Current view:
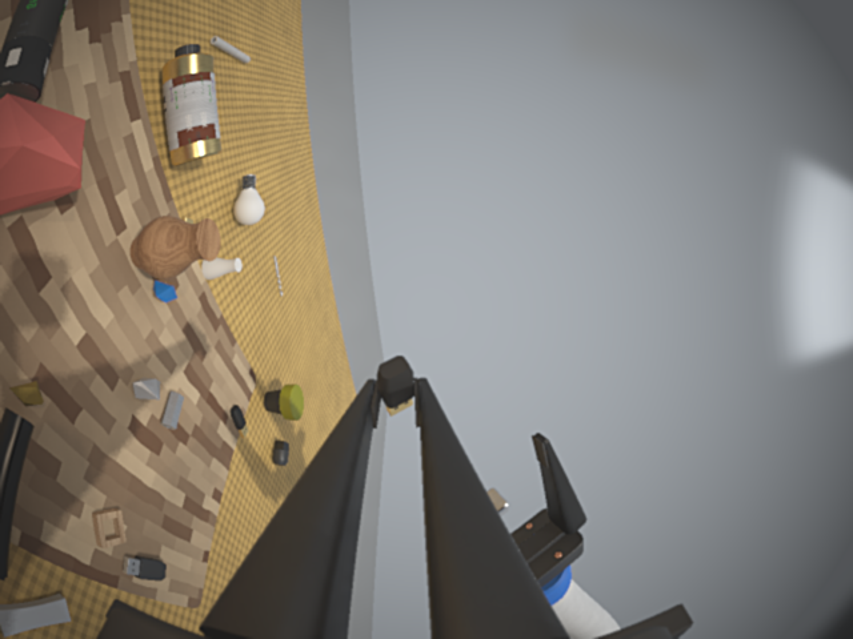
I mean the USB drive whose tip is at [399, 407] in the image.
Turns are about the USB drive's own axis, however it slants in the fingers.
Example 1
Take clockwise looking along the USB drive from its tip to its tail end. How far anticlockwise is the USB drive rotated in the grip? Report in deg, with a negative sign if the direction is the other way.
-29.5

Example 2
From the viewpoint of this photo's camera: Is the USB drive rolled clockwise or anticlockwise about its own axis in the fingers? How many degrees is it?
anticlockwise, 29.5 degrees

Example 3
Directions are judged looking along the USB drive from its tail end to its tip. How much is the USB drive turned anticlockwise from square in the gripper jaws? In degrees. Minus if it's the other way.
29.5

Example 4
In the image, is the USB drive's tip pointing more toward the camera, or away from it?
away
